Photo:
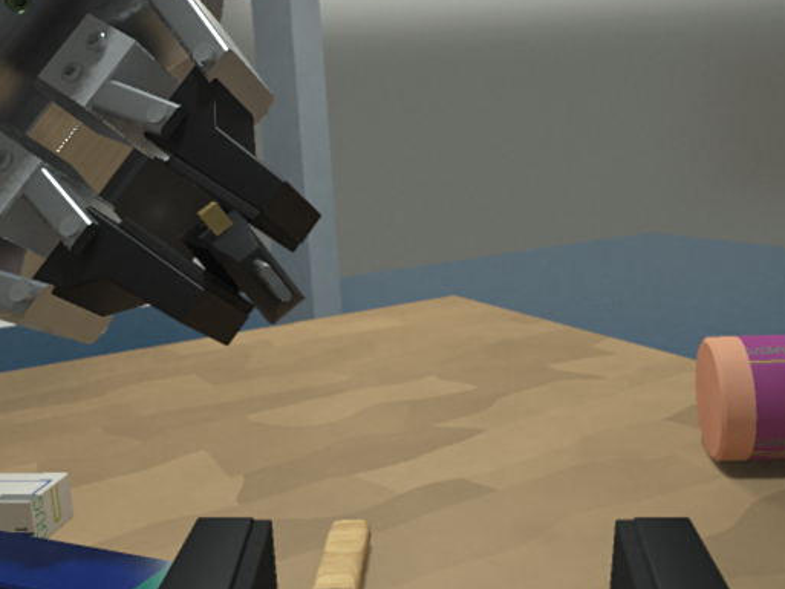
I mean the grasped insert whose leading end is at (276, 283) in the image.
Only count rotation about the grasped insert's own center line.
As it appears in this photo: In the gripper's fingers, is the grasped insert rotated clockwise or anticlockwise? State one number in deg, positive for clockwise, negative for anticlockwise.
+16

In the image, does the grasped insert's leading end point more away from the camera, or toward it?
toward

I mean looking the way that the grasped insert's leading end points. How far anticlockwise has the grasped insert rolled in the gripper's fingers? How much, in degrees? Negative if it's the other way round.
+16
